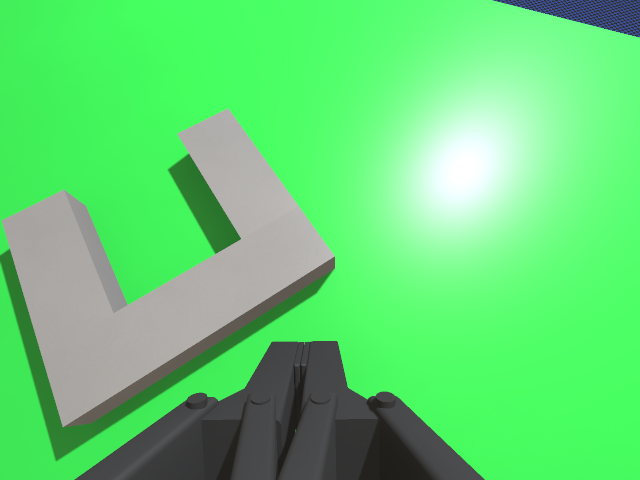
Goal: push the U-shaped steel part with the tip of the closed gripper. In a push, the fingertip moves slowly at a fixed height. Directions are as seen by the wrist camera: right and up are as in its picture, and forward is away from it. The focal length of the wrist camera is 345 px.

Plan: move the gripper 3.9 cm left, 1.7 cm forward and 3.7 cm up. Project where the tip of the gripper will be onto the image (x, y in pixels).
[210, 264]

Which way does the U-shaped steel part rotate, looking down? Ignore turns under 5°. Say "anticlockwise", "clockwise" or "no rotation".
anticlockwise
